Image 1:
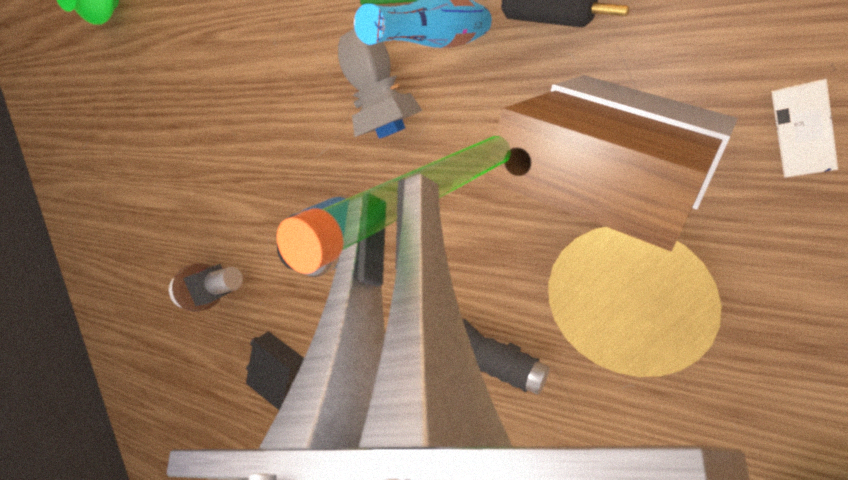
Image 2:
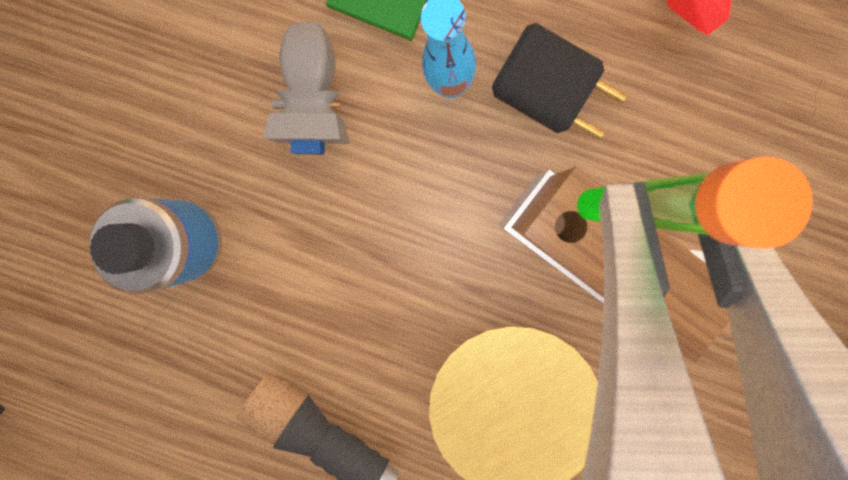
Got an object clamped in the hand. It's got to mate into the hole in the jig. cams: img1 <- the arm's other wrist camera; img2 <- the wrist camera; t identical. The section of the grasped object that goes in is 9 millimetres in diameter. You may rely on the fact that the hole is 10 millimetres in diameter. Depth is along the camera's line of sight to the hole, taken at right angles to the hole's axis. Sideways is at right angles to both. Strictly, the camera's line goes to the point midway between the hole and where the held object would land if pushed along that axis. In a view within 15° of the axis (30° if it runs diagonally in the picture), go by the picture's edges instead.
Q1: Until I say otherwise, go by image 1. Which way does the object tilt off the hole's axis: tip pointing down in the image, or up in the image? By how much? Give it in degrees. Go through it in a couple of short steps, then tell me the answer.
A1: Tip at [498, 149]
50 mm back along its center line: [413, 190]
If it were straight, that would be at [413, 190]
The difference has a component of 0.0 px down in the image
At about 4.17 px/mm, that's 0.0 / 4.17 = 0.0 mm
Its tail end leans asin(0.0 / 50) = 0° that way
So: 0°
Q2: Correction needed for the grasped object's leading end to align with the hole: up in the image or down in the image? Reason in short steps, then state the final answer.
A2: Tip at [498, 149], hole at [517, 161]
Gap along the axis ≈ 16.0 mm
Pushed straight in, it lands at [517, 140]
Its miss has a component of 19.0 px up in the image
Scale that way ≈ 2.97 px/mm
Offset = 19.0 / 2.97 = 6.4 mm
So: Down
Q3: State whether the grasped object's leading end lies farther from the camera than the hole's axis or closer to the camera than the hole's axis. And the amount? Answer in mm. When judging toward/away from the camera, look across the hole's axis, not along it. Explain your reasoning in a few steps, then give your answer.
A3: Tip at [498, 149], hole at [517, 161]
Gap along the axis ≈ 16.0 mm
Pushed straight in, it lands at [517, 140]
Its miss has a component of 10.1 px closer to the camera
Scale that way ≈ 2.76 px/mm
Offset = 10.1 / 2.76 = 3.7 mm
So: Closer, 3.7 mm
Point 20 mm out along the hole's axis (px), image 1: [493, 175]
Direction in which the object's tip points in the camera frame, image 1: [0.51, -0.33, 0.79]
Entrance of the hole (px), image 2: [571, 227]
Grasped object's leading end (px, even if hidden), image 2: [592, 204]
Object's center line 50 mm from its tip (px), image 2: [652, 204]
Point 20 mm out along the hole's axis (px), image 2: [584, 229]
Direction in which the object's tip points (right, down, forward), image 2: [0.08, -0.06, 1.00]
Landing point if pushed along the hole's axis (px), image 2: [580, 204]
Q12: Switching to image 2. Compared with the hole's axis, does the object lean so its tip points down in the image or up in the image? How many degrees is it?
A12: 0°
